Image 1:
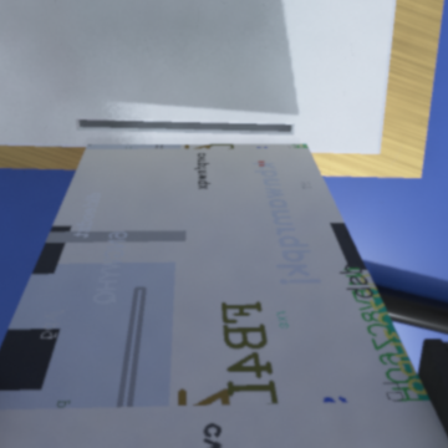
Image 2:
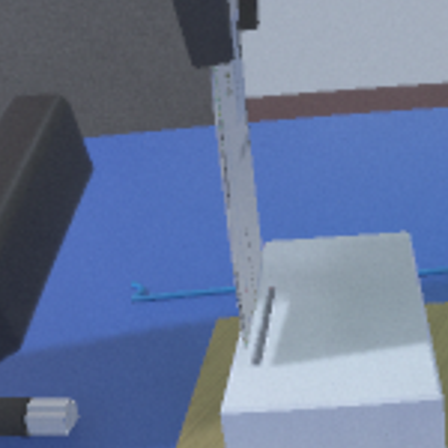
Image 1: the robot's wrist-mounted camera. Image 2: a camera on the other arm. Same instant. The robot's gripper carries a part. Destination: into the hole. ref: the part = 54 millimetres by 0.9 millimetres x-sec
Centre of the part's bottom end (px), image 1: [197, 145]
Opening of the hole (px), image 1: [184, 126]
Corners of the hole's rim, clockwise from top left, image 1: [79, 120], [291, 125], [290, 132], [79, 128]
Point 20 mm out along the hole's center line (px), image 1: [178, 159]
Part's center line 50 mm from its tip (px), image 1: [201, 266]
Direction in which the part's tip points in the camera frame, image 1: [-0.04, -0.29, 0.96]
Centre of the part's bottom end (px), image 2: [254, 302]
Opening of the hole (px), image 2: [265, 322]
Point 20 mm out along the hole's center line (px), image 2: [257, 256]
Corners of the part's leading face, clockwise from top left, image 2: [260, 266], [263, 266], [248, 346], [244, 346]
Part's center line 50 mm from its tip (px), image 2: [234, 129]
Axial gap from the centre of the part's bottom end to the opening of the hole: 7.7 mm
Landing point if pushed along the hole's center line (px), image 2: [257, 327]
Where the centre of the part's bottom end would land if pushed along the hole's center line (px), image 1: [199, 133]
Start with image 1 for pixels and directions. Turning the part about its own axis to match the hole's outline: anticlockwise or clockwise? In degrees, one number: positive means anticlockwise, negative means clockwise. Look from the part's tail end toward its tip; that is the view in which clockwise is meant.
0
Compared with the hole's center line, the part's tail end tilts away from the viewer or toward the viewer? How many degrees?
Toward, 1°
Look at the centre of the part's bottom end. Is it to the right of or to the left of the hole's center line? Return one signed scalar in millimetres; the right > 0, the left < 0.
4.0
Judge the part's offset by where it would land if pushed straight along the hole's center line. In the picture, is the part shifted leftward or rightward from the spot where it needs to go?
It's shifted rightward.
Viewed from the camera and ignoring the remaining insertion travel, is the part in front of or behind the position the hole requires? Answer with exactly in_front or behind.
behind
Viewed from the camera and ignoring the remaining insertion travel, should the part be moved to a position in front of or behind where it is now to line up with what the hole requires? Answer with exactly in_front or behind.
in_front
